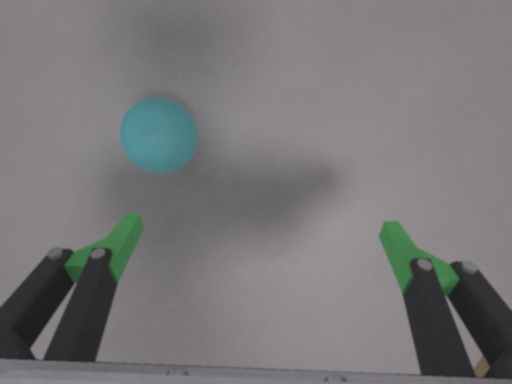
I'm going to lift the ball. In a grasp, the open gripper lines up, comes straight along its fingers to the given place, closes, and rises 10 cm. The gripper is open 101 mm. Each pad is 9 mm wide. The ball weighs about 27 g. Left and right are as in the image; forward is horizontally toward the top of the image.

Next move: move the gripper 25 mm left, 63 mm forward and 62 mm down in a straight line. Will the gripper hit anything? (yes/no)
yes
